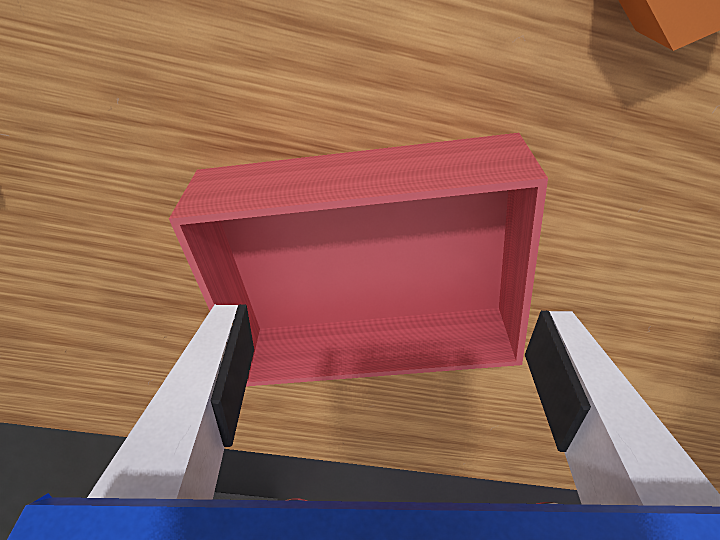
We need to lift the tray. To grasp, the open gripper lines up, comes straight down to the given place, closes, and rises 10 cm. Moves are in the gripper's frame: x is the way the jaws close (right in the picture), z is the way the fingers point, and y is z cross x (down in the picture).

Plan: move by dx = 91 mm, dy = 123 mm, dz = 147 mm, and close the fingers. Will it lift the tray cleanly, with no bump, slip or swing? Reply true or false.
true

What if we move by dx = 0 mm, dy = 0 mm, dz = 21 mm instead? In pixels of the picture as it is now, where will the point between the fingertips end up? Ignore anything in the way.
(388, 276)

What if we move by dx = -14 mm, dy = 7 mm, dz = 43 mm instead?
(340, 248)
